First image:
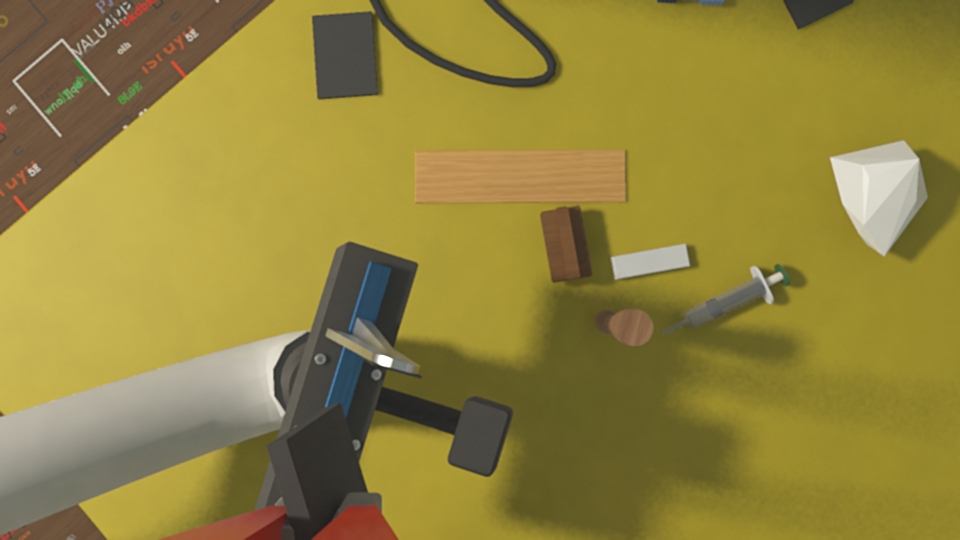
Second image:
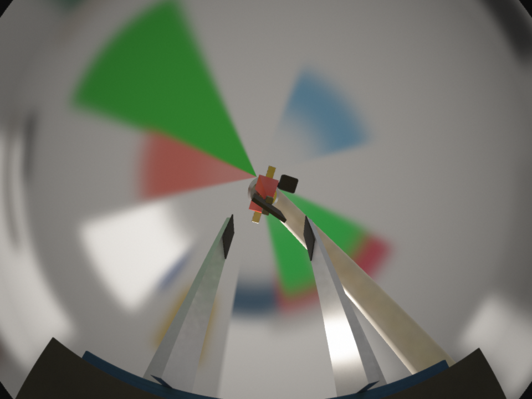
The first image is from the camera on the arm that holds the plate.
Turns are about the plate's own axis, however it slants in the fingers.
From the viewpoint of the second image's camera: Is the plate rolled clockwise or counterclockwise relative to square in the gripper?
Clockwise

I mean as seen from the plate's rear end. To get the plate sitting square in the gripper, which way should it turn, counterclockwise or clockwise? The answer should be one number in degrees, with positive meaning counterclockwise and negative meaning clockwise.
-18

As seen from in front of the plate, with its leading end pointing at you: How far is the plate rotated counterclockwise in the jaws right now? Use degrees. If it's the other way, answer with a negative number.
-18

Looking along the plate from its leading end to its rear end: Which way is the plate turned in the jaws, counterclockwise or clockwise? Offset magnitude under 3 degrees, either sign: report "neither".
Clockwise
